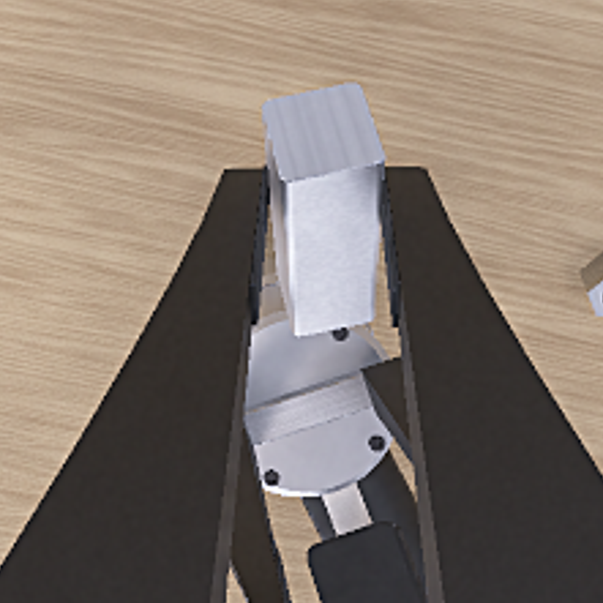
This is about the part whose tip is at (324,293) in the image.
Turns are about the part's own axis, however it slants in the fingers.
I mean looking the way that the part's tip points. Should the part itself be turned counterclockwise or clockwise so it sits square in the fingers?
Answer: clockwise

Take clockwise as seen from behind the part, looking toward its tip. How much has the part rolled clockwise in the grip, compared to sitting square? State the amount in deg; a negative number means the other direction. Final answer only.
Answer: -13

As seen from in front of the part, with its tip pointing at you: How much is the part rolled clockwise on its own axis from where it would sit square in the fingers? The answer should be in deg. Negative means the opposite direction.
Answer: 13
